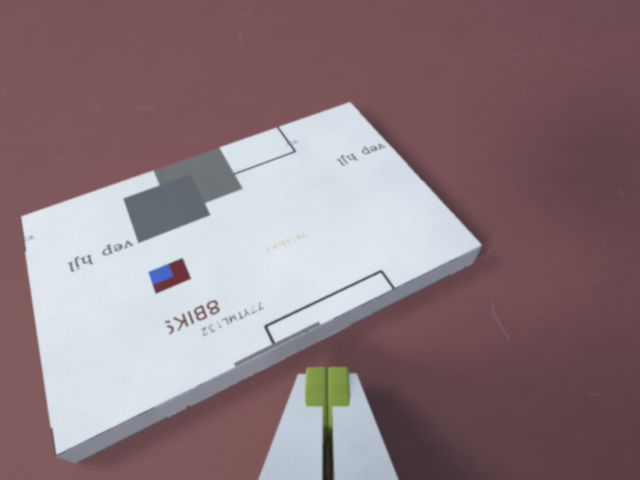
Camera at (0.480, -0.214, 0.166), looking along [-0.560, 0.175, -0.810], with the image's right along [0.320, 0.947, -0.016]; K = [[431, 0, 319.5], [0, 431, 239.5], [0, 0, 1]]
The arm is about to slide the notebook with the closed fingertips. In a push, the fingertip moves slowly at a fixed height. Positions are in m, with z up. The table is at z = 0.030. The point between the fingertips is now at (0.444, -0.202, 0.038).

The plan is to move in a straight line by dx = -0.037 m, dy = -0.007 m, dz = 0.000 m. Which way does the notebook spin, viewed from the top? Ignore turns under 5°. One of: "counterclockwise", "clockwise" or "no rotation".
no rotation

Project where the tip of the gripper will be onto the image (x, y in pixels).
(270, 292)
